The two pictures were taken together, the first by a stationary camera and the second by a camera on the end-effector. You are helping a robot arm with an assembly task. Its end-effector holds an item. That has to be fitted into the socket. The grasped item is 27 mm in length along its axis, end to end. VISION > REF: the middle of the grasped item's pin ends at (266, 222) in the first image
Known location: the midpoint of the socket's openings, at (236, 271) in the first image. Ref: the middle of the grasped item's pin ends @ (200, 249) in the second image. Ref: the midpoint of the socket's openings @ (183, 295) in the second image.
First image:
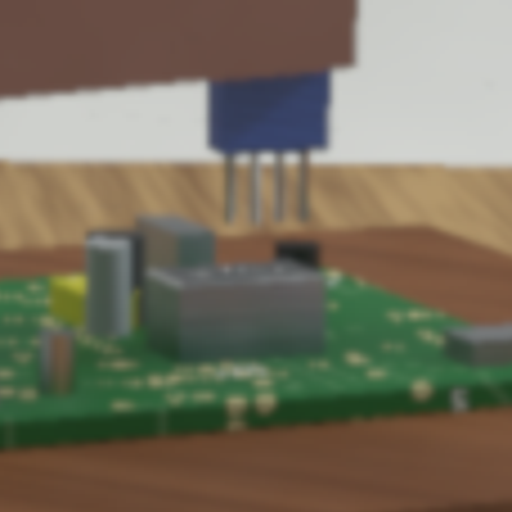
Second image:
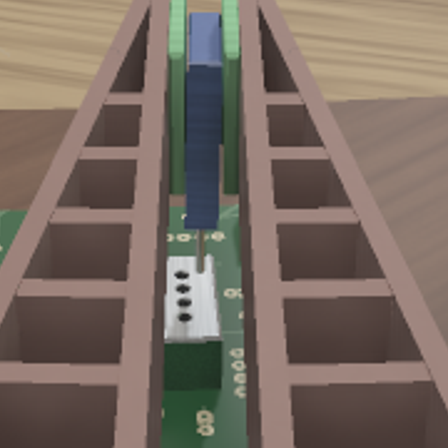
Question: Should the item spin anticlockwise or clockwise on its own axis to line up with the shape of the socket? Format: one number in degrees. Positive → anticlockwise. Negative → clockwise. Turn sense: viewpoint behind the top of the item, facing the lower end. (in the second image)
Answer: +3
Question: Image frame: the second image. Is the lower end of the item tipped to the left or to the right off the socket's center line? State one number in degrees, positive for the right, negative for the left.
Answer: -1
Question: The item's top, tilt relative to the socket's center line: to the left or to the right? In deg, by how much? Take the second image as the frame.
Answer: right, 1°
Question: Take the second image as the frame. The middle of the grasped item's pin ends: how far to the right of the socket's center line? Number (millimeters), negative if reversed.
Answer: +1.9
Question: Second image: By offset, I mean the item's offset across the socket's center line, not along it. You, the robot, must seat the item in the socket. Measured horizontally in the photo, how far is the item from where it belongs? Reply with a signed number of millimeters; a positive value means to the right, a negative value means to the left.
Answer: +1.9 mm
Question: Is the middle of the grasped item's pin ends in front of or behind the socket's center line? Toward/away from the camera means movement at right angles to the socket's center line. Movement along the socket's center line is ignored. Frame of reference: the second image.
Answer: behind
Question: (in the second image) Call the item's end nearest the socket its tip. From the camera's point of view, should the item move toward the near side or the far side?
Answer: Toward the near side.
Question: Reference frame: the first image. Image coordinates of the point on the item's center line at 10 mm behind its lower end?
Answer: (268, 115)
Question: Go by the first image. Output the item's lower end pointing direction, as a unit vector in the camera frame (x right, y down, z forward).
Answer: [-0.05, 0.93, 0.37]
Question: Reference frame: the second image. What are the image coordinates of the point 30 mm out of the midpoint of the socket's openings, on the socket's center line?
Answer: (181, 64)
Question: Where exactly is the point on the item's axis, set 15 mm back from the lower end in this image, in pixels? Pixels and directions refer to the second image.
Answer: (202, 137)
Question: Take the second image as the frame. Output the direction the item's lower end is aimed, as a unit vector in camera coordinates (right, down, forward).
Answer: [-0.02, 0.92, 0.39]
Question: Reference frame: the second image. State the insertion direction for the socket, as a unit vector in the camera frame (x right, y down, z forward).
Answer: [0.00, 0.92, 0.39]
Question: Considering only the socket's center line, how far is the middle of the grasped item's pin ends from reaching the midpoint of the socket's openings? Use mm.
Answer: 4.8 mm
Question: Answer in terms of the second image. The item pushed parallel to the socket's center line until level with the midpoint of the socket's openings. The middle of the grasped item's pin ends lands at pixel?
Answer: (200, 283)
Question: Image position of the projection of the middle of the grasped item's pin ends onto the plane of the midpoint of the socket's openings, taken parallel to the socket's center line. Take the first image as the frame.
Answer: (265, 273)
